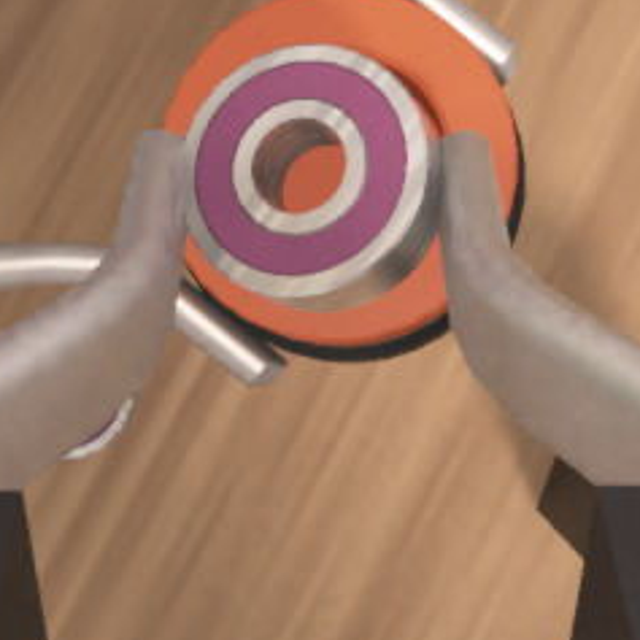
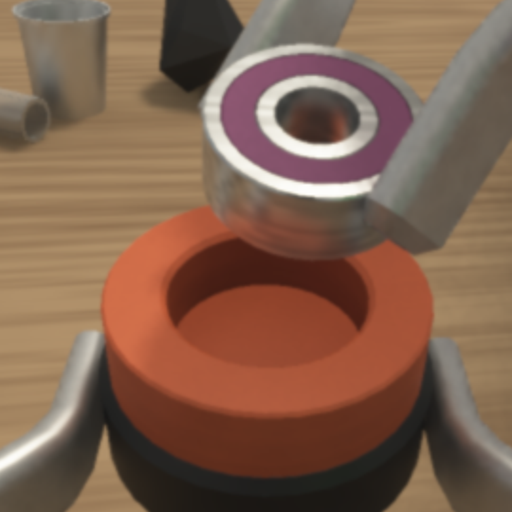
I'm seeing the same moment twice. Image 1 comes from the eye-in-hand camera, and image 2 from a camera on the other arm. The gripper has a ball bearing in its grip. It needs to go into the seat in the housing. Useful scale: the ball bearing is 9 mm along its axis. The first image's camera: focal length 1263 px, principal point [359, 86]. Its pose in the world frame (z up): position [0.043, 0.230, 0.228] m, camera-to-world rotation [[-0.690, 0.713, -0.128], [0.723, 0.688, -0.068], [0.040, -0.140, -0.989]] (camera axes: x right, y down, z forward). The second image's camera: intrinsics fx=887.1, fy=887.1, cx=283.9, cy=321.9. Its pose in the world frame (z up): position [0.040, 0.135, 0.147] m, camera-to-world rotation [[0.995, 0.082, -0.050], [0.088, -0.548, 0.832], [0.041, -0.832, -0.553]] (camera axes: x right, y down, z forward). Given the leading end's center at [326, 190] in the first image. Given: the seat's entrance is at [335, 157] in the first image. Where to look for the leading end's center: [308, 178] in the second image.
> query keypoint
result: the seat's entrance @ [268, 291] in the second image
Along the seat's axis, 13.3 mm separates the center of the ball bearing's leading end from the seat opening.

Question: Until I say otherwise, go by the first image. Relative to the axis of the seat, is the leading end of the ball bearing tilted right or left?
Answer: right

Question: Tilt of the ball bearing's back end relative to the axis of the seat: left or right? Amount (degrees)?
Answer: left, 11°

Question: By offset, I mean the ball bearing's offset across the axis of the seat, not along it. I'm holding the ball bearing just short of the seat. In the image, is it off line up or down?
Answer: down

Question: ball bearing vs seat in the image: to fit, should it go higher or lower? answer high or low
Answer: high

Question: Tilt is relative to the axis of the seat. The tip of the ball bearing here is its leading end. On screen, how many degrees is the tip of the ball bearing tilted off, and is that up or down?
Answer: 5°, down

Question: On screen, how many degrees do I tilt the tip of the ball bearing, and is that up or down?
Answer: 5°, up

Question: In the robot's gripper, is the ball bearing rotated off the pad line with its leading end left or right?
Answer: right
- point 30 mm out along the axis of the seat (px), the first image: [303, 90]
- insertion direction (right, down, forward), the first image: [0.07, 0.24, 0.97]
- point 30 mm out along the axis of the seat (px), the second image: [272, 52]
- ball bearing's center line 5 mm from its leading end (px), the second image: [313, 145]
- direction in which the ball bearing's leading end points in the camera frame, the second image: [-0.08, 0.59, 0.81]
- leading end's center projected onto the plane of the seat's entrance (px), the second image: [303, 271]
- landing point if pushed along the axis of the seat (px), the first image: [338, 210]
